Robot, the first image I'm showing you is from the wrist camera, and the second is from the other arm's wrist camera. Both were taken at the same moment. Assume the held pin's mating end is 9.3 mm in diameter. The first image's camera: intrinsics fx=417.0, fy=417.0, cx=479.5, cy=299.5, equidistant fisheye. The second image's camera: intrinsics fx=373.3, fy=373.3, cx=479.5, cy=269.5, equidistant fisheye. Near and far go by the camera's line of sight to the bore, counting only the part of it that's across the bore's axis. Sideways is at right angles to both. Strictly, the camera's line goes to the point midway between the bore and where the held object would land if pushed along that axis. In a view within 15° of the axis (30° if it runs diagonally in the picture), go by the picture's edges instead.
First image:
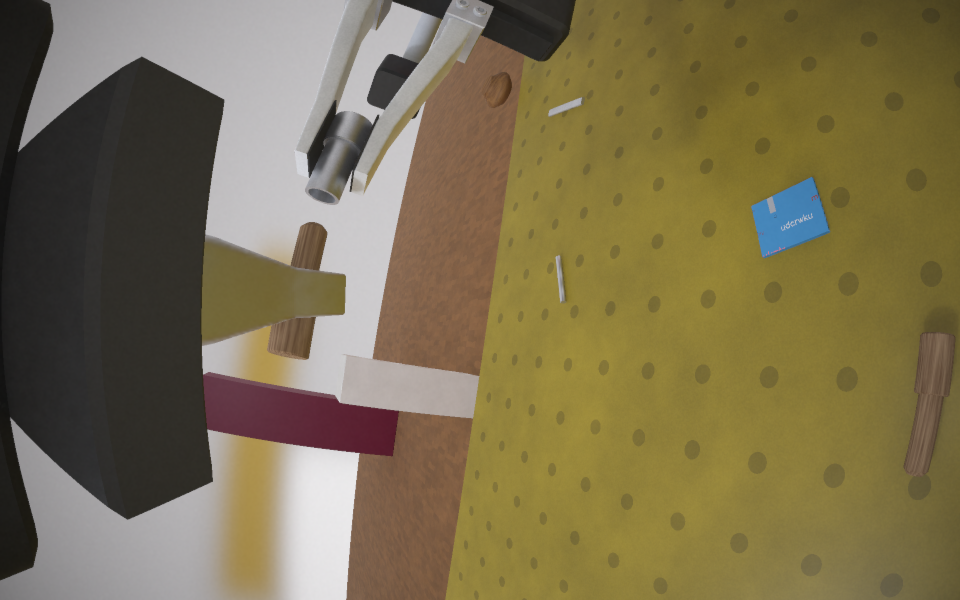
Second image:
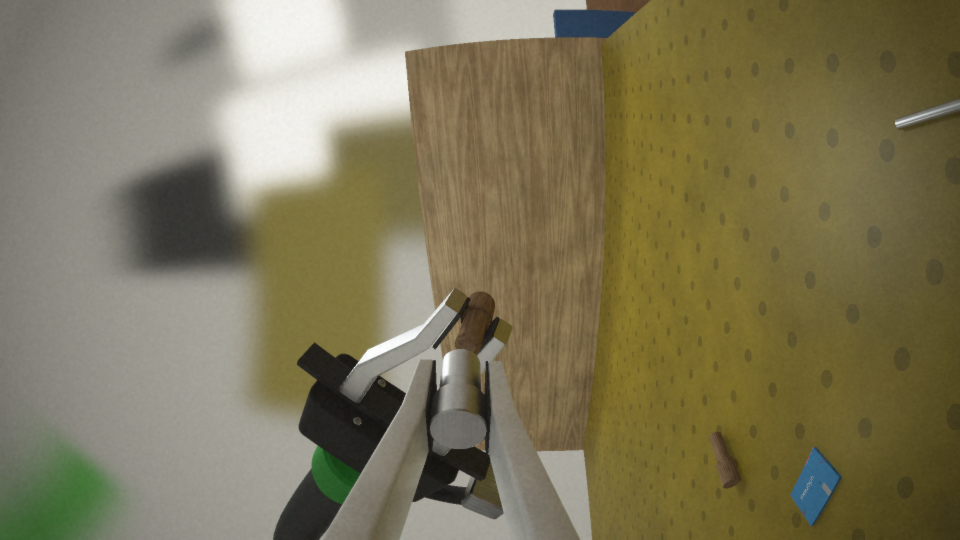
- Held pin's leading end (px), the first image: (315, 226)
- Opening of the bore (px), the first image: (321, 196)
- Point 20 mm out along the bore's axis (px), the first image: (299, 251)
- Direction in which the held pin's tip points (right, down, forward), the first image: [0.09, -0.96, 0.28]
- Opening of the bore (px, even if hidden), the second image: (461, 364)
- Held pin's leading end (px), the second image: (467, 346)
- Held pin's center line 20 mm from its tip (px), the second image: (474, 324)
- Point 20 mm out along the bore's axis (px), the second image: (462, 333)
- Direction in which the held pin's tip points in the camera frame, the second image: [-0.12, 0.26, -0.96]
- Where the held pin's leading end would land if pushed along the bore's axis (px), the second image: (466, 364)
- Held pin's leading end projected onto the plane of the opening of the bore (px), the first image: (326, 198)
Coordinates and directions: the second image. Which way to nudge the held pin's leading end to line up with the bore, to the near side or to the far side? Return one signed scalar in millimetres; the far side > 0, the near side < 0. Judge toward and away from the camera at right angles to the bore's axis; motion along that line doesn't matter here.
0.4
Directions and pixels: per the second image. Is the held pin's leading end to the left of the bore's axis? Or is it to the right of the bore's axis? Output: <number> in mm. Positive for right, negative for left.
1.7
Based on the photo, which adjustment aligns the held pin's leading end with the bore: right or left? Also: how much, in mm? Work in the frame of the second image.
Left, 1.7 mm
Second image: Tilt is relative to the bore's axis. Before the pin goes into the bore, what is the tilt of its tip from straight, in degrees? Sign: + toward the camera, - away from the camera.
+5°
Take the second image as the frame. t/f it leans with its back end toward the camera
false
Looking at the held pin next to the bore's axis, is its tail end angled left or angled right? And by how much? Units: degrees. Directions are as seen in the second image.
Right, 8°
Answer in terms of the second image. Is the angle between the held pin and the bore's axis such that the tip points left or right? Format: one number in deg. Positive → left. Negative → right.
8
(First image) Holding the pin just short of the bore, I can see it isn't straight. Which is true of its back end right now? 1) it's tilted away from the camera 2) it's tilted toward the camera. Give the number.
2
